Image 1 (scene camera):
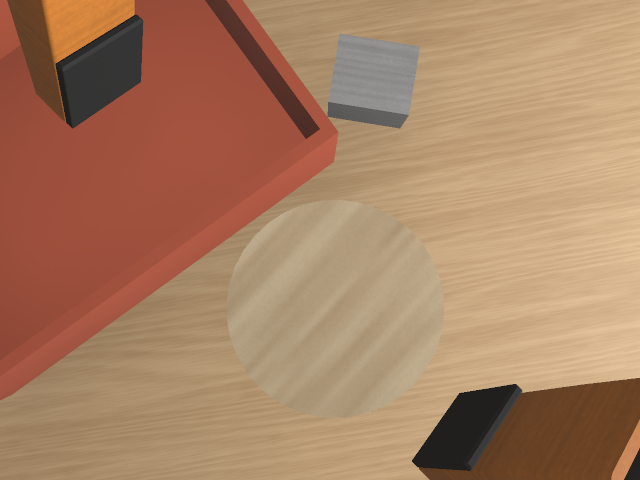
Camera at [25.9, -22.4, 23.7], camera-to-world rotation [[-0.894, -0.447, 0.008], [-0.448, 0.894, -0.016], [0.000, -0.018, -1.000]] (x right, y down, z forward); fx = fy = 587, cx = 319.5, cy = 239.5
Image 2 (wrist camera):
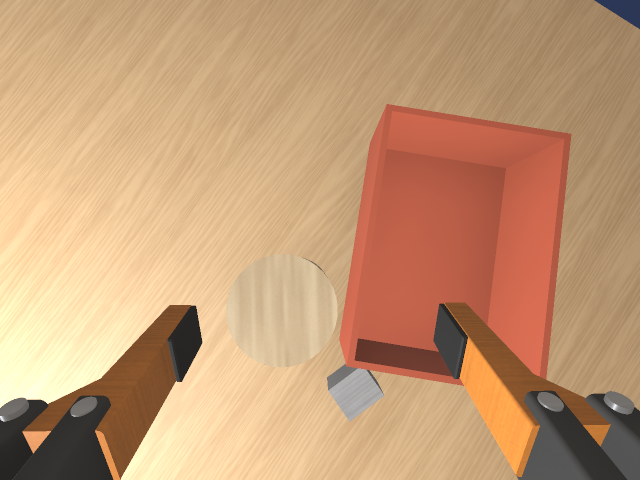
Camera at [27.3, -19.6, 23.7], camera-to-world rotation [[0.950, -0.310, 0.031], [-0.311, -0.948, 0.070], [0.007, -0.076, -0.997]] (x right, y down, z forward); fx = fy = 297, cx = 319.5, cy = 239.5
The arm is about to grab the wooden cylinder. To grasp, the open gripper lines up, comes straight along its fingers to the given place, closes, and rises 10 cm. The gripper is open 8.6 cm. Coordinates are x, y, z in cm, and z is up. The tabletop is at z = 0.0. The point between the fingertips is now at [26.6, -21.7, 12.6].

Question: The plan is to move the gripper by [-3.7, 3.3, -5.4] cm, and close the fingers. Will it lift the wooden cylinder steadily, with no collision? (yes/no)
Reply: no

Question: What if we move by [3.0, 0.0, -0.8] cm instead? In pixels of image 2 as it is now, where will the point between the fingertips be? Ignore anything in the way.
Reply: [391, 294]

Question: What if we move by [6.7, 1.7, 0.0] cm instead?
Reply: [472, 223]
